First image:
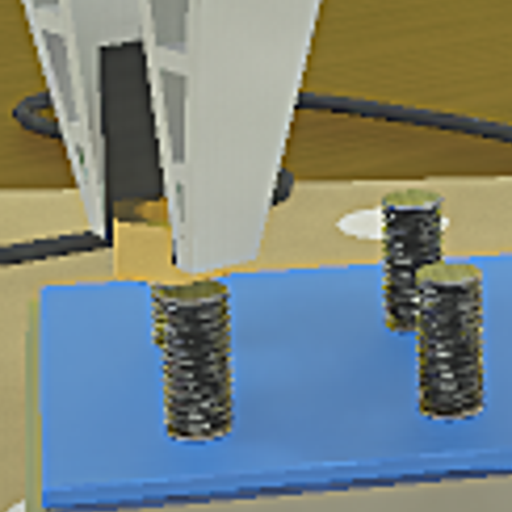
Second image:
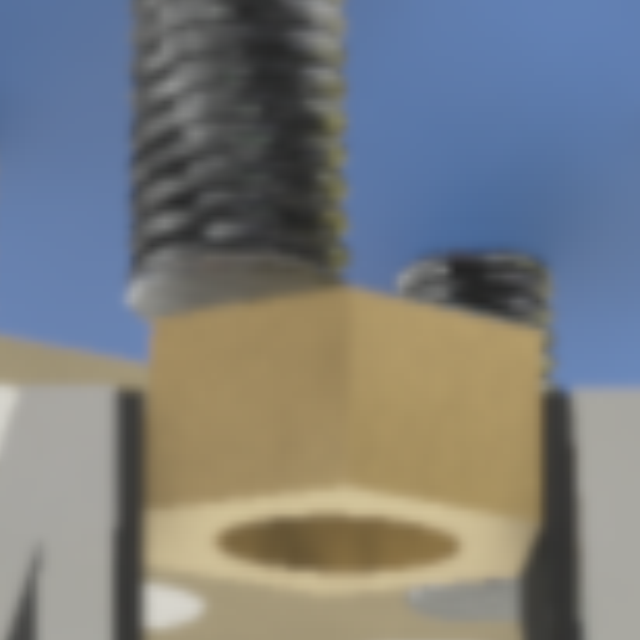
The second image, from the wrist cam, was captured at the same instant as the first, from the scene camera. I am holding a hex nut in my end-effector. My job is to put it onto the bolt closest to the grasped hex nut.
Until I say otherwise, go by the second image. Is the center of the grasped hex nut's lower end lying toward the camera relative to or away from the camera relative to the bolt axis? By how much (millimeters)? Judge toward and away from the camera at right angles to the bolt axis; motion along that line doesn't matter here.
toward, 1 mm

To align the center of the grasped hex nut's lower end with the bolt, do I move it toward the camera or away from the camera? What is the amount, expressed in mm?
away, 1 mm

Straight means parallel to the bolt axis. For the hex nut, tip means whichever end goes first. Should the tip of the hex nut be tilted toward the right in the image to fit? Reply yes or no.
no

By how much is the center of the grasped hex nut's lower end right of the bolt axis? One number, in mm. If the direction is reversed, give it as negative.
+4

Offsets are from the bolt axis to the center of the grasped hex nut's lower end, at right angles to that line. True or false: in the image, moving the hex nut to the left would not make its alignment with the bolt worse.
True
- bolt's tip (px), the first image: (193, 289)
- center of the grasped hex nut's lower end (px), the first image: (171, 267)
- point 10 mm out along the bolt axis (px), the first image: (191, 221)
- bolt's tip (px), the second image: (238, 306)
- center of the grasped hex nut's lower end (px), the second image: (340, 351)
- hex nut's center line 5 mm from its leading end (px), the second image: (338, 464)
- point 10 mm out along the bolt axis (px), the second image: (239, 528)
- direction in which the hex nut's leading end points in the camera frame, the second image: [0.03, -0.95, 0.32]
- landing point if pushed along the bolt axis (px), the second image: (339, 300)
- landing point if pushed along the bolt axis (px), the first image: (172, 283)

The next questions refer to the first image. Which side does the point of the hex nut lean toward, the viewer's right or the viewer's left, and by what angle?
The viewer's left, 2.5°

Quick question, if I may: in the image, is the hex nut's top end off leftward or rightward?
It is off 2.5° rightward.

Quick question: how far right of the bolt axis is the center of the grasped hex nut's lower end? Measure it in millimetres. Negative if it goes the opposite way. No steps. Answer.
-3
